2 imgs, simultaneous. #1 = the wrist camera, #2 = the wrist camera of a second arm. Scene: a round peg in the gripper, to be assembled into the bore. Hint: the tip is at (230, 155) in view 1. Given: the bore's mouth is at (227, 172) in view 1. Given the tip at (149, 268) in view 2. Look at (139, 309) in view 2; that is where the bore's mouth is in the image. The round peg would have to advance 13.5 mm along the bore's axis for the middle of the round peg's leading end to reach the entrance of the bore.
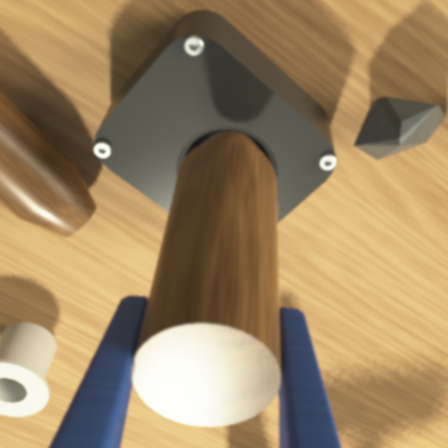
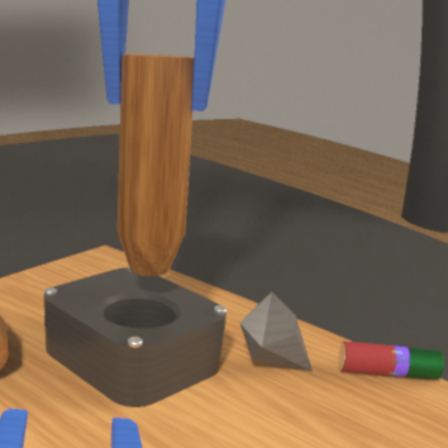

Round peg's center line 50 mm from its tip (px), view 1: (220, 250)
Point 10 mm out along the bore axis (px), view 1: (225, 187)
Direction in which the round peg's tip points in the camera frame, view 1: [0.00, -0.57, 0.82]
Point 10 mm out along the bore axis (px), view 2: (140, 288)
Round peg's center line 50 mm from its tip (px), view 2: (154, 156)
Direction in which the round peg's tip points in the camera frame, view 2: [-0.03, 0.88, 0.48]
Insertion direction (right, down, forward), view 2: [-0.03, 0.88, 0.48]
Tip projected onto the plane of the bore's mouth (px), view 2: (147, 296)
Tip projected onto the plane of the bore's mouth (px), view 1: (232, 136)

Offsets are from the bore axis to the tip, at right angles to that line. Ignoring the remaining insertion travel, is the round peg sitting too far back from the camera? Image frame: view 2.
Yes.

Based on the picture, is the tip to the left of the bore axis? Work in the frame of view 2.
No

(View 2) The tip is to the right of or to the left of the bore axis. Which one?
Right

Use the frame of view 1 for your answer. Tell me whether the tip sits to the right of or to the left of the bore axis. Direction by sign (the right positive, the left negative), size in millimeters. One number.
0.4
